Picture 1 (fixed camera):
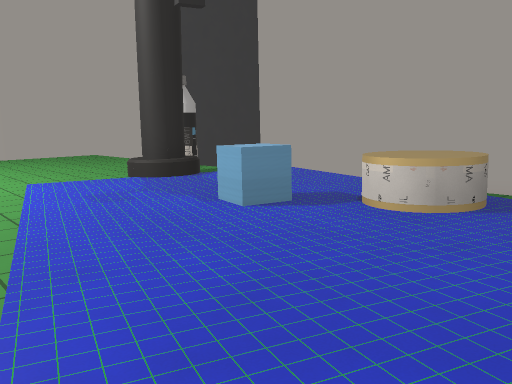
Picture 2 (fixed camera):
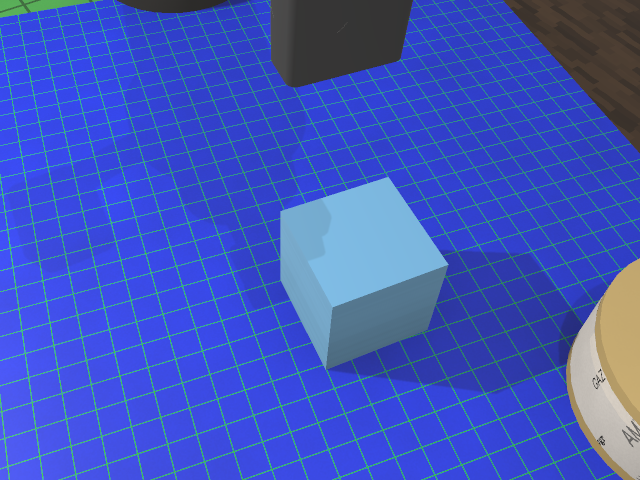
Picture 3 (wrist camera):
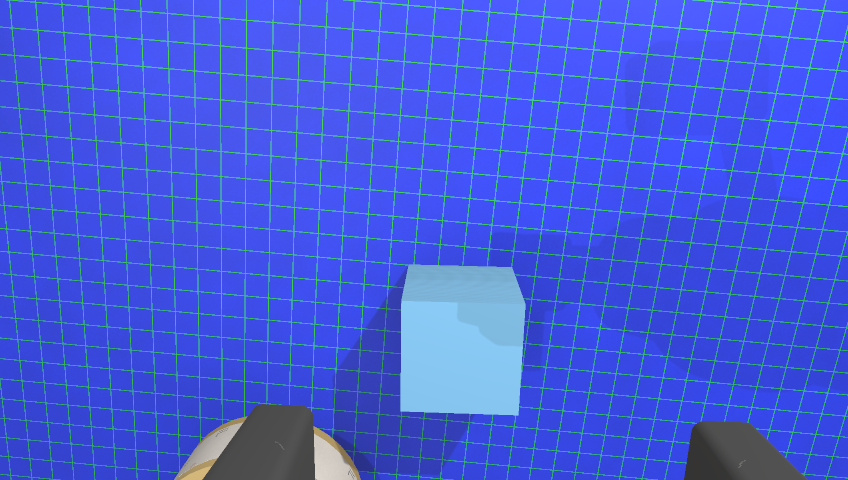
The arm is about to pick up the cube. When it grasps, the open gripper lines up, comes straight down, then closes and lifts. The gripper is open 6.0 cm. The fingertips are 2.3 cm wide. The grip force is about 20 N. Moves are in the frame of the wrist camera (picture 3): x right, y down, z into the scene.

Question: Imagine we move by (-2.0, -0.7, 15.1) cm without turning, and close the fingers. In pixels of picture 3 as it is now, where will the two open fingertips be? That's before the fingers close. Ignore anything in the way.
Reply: (332, 312) and (475, 317)

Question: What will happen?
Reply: A finger hits the cube on the way in.
